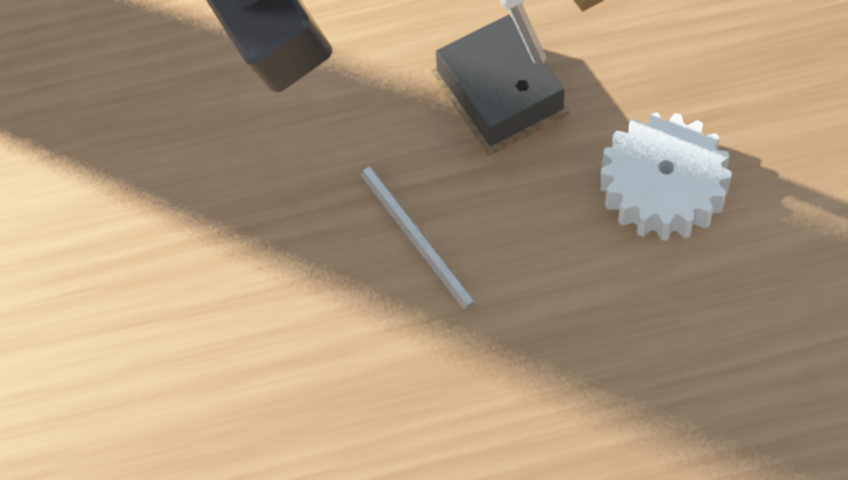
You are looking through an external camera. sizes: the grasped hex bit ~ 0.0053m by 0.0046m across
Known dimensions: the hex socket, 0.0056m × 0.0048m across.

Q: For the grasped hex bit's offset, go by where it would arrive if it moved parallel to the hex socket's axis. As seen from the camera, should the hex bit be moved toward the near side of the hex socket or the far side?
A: near
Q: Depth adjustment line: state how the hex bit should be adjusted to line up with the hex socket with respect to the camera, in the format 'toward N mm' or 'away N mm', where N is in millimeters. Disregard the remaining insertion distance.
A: toward 3.7 mm
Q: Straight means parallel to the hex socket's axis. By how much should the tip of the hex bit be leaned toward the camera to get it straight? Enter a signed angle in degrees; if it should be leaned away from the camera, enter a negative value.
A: 2.3°
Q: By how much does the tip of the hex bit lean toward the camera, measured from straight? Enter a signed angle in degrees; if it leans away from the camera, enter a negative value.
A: -2.3°
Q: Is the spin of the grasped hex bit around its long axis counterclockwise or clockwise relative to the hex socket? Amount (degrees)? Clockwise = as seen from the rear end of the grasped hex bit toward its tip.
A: Counterclockwise, 0.6 degrees
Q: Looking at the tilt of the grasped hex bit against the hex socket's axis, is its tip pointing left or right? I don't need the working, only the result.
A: Right
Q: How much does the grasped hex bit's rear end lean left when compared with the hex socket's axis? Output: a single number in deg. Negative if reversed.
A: +14.5
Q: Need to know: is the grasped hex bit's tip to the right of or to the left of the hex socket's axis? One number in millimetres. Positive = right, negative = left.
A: +5.9
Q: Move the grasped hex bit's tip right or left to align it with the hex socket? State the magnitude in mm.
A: Left, 5.9 mm
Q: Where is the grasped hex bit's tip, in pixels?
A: (539, 59)
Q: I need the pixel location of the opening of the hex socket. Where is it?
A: (522, 85)
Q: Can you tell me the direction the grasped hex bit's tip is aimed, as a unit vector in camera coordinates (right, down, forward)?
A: [0.29, 0.44, 0.85]
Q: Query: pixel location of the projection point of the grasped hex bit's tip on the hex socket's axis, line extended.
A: (522, 67)
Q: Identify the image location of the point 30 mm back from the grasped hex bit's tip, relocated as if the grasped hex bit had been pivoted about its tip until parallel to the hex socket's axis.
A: (540, 9)
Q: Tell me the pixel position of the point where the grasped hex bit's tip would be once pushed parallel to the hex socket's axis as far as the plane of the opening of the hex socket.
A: (539, 77)
